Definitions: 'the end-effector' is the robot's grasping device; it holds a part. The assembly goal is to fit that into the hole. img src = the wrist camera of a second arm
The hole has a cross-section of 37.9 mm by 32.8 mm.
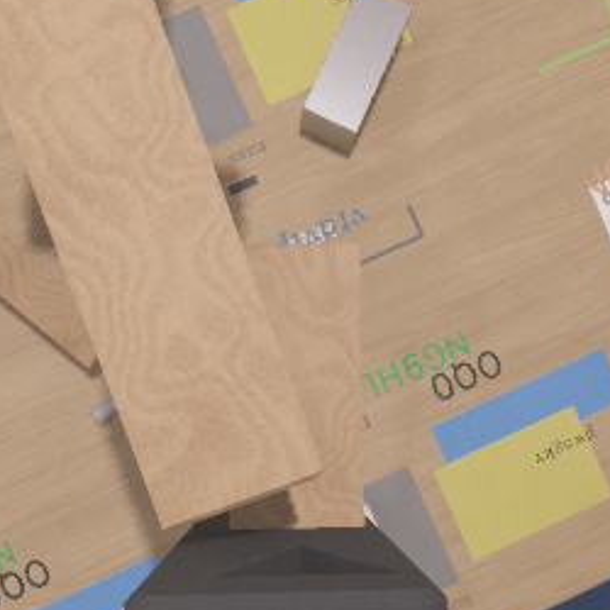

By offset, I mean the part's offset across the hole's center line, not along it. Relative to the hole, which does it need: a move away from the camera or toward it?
toward
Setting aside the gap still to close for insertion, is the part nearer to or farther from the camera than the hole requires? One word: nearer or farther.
farther
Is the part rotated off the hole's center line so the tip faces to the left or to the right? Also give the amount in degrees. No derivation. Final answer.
right, 18.5 degrees
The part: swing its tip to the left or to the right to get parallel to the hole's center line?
left
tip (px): (247, 499)
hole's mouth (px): (302, 562)
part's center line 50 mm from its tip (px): (171, 295)
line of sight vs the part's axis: 84.8 degrees
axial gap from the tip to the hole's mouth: 11.1 mm
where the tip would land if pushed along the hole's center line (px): (248, 546)
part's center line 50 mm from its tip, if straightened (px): (240, 282)
